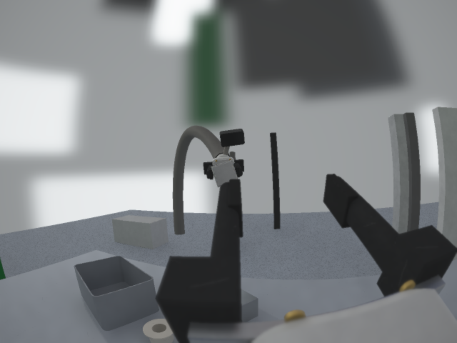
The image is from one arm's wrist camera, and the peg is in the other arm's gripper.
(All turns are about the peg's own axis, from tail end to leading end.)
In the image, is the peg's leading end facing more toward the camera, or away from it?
toward

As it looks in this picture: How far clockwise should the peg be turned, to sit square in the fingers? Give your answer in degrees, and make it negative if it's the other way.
14
